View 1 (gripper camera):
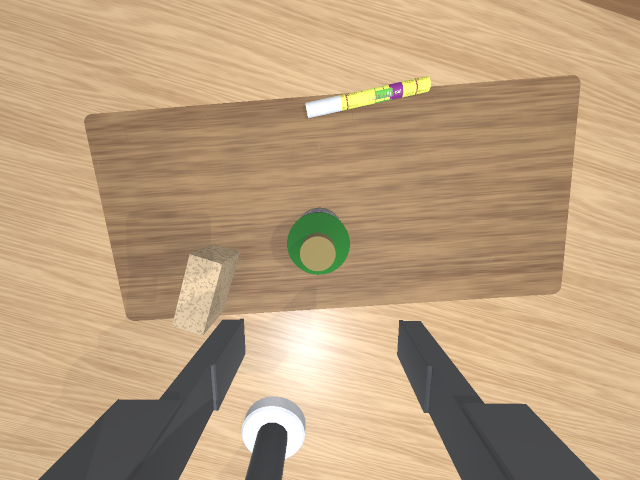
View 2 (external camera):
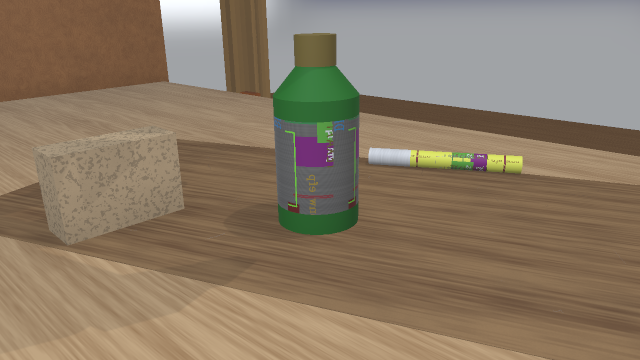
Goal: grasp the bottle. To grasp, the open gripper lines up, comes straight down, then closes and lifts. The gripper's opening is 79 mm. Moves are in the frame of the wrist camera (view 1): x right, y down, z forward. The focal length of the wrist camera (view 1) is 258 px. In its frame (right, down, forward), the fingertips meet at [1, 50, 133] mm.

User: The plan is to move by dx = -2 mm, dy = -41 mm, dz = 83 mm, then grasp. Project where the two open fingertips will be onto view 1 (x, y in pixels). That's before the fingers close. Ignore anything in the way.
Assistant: [271, 250] and [365, 250]

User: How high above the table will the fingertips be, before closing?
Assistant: 116 mm

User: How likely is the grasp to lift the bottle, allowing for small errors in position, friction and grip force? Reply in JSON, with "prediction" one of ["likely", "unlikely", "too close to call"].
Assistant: {"prediction": "likely"}

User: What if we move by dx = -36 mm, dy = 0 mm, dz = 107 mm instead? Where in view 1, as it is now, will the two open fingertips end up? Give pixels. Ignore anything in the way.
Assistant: [239, 293] and [324, 294]

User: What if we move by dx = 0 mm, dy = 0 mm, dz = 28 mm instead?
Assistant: [258, 319] and [384, 320]

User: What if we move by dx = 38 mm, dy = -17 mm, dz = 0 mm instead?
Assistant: [318, 302] and [471, 303]

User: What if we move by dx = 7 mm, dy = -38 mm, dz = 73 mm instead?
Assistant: [280, 254] and [379, 255]
